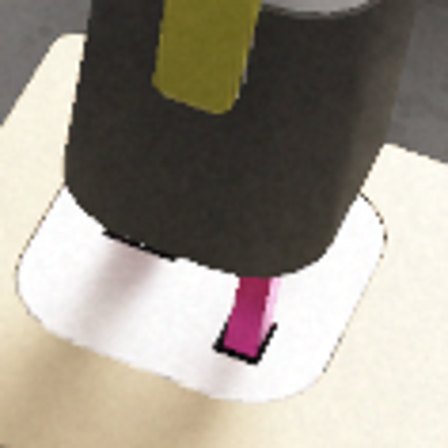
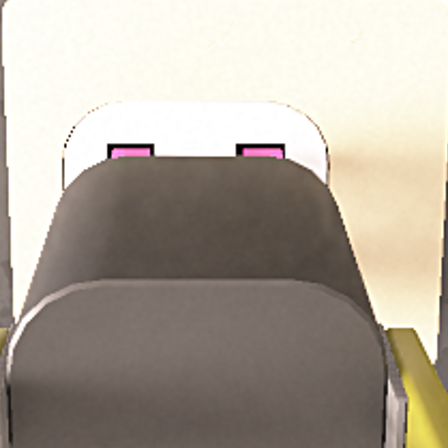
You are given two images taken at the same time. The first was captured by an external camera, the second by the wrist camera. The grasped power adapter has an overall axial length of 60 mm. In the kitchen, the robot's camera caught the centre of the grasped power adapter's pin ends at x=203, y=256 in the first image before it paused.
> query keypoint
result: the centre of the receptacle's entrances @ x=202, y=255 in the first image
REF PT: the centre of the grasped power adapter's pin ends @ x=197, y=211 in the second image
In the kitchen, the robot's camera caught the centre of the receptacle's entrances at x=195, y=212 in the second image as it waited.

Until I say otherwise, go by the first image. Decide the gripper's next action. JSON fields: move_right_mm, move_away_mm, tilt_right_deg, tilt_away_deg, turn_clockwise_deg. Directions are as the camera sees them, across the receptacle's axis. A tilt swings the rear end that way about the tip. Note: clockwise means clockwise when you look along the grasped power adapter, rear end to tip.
{"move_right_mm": -0.2, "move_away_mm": 0.3, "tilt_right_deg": 0, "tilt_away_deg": 0, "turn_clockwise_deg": 0}
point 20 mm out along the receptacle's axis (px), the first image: x=226, y=137
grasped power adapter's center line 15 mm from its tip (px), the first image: x=222, y=168
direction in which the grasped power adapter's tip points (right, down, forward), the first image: [-0.07, 0.80, 0.59]
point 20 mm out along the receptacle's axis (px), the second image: x=195, y=264
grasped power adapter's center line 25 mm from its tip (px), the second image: x=197, y=278
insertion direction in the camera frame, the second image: [0.00, -0.22, 0.97]
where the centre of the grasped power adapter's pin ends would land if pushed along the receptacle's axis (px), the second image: x=197, y=211
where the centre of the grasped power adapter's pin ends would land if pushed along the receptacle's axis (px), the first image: x=203, y=257

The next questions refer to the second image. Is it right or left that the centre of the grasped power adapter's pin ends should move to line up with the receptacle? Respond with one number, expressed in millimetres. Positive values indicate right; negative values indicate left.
0
